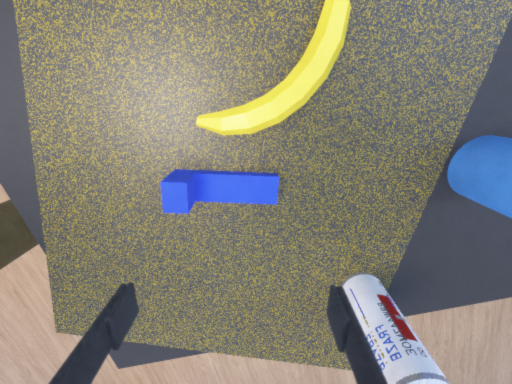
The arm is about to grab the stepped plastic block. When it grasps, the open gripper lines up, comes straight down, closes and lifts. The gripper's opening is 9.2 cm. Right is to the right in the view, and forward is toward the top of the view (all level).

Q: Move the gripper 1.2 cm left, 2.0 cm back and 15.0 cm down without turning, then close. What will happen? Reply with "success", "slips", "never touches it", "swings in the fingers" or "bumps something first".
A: bumps something first

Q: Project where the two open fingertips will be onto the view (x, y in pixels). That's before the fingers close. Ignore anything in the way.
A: [191, 208] and [277, 209]

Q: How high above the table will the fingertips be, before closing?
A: 2.6 cm
